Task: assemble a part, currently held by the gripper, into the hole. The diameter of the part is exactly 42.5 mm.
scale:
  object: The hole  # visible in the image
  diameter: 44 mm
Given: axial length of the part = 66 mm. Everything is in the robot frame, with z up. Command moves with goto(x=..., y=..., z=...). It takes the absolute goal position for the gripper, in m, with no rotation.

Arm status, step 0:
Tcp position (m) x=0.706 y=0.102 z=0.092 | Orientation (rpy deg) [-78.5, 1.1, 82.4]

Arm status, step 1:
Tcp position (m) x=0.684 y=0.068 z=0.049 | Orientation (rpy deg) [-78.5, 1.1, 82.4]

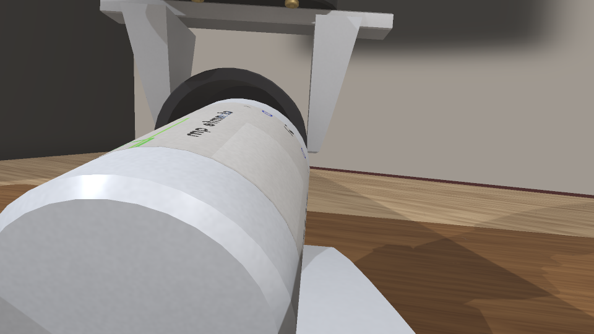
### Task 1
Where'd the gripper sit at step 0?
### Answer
x=0.706 y=0.102 z=0.092
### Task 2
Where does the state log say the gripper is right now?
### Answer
x=0.684 y=0.068 z=0.049
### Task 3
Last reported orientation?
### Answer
[-78.5, 1.1, 82.4]
